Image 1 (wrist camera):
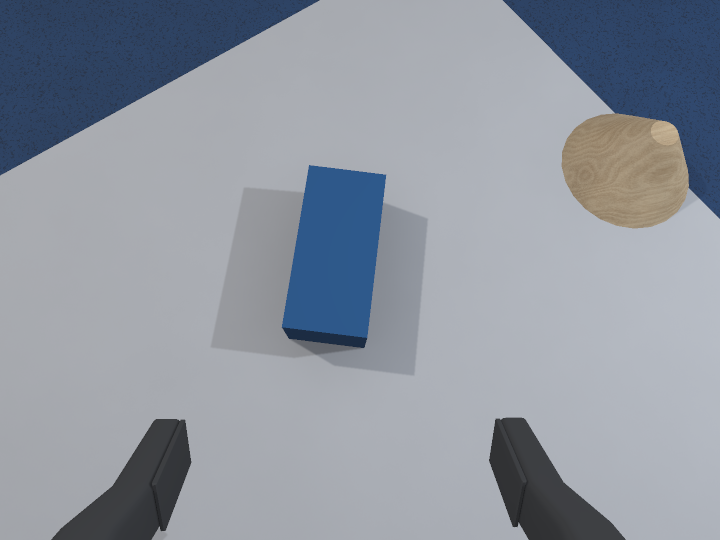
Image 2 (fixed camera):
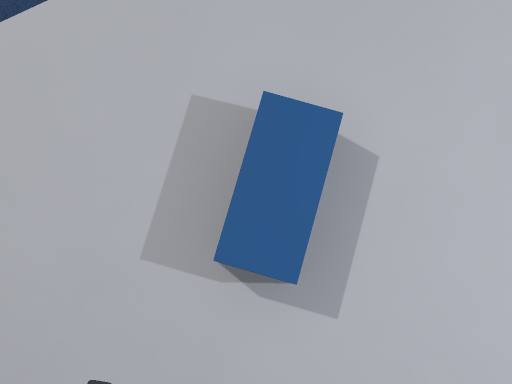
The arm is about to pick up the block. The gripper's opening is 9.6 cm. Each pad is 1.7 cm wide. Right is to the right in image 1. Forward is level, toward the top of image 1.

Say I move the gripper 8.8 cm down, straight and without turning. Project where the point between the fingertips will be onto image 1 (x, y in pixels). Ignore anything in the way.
[341, 434]

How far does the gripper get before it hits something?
All the way

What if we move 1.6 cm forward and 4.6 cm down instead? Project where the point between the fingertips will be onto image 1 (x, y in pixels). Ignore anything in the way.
[342, 396]

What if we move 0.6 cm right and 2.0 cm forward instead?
[360, 375]

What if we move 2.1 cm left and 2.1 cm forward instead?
[279, 371]

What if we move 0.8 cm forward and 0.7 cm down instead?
[342, 415]

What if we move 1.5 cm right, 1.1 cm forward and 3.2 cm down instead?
[380, 406]

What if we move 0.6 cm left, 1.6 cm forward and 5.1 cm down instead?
[327, 395]

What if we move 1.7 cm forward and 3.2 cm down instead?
[342, 390]
